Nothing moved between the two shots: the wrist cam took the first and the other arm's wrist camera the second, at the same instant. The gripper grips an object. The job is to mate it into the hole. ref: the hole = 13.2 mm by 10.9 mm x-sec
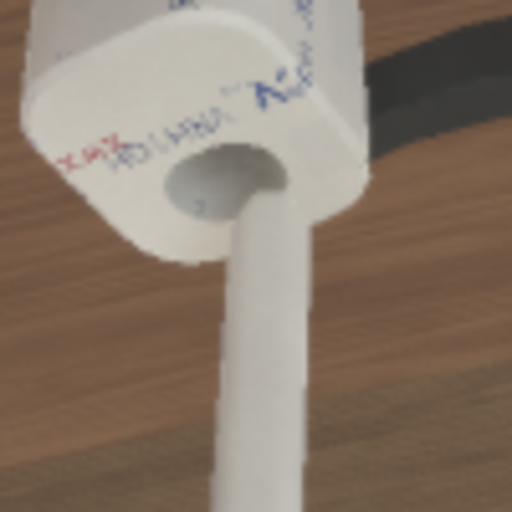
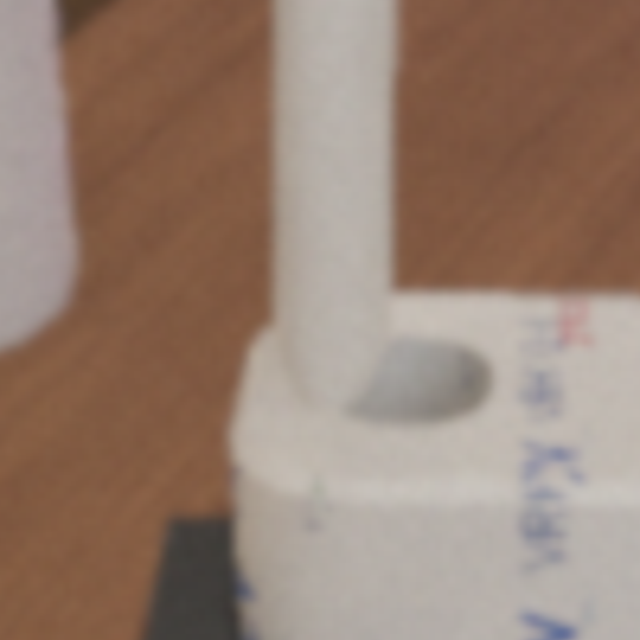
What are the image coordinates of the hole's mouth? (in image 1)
(226, 183)
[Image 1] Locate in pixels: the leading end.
(271, 203)
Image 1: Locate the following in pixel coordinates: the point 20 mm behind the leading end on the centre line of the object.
(264, 351)
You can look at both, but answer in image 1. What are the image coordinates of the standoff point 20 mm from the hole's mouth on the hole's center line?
(224, 332)
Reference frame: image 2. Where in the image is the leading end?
(333, 394)
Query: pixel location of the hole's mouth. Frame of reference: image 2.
(409, 379)
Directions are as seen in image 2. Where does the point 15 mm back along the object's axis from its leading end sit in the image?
(333, 173)
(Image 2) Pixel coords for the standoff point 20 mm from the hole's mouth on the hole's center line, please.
(406, 89)
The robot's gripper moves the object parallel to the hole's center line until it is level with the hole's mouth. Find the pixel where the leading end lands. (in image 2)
(333, 397)
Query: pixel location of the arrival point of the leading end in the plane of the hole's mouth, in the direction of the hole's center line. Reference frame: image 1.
(271, 201)
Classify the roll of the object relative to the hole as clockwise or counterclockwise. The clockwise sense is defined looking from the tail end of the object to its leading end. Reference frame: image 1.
Clockwise
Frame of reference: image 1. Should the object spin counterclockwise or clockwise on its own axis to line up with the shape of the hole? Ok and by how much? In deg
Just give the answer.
Counterclockwise, 23 deg
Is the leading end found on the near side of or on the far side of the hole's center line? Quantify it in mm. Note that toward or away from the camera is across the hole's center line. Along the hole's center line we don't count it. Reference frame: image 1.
Far side, 3 mm
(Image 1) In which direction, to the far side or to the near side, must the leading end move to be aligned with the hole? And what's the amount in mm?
Near side, 3 mm
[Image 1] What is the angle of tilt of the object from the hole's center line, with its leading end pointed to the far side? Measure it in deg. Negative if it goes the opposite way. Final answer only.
0
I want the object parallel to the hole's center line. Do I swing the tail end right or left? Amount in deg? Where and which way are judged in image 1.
Right, 3 deg
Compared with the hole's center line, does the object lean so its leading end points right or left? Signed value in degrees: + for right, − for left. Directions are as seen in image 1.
3
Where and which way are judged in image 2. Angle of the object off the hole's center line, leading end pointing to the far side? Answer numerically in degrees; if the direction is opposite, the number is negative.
-2
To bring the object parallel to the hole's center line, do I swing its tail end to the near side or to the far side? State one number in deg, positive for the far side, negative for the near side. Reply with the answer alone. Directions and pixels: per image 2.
-2
